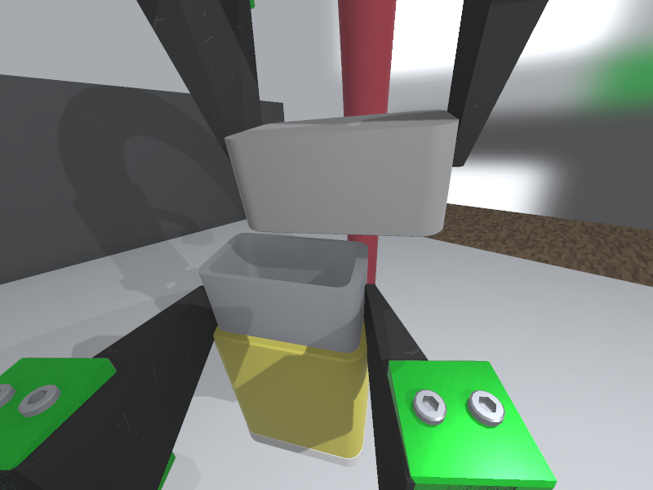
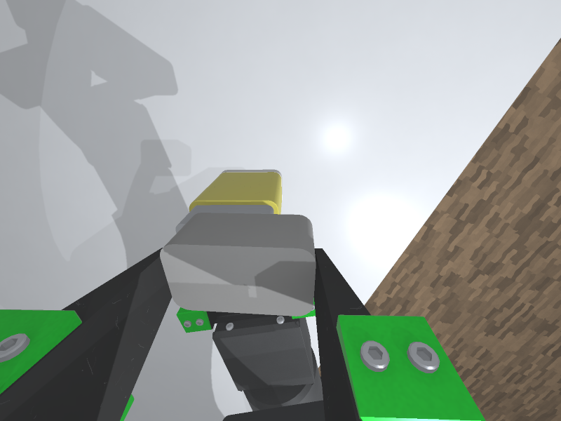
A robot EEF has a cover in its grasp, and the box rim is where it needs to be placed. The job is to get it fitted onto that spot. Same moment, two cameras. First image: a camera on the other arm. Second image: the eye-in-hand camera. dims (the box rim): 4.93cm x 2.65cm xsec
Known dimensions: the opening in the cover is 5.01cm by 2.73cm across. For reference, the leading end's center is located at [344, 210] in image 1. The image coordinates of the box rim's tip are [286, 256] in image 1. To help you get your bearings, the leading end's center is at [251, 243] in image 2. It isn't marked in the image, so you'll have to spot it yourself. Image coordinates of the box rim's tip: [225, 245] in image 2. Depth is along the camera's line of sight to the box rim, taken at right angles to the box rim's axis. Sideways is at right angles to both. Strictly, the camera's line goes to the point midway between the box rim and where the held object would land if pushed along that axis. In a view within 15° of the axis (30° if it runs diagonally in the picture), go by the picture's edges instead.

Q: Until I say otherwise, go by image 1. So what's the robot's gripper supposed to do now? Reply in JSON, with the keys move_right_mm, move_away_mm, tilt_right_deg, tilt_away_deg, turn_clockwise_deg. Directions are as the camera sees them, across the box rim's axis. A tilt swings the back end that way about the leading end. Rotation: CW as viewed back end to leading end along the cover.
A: {"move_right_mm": -19.0, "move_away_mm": -4.0, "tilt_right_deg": 3, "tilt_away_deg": 0, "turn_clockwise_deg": 0}

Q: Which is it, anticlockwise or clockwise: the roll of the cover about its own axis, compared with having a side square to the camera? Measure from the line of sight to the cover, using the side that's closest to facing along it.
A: Clockwise

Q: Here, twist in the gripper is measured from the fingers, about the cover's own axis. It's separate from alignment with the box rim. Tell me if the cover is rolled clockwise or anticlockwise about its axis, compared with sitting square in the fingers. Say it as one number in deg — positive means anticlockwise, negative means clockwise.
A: 0
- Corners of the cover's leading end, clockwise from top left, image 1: [240, 231], [282, 192], [433, 191], [446, 238]
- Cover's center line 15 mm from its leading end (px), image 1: [341, 160]
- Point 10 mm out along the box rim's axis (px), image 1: [282, 228]
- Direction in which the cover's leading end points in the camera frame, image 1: [0.10, 0.86, 0.51]
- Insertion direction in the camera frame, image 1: [0.05, 0.86, 0.51]
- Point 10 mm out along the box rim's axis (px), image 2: [219, 257]
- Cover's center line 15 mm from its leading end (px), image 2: [244, 265]
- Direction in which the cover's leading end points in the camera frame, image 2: [0.08, -0.43, 0.90]
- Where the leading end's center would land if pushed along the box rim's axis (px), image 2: [255, 230]
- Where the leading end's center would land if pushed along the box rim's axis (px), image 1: [344, 245]

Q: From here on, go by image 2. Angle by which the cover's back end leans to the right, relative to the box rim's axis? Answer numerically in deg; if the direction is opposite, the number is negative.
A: -2
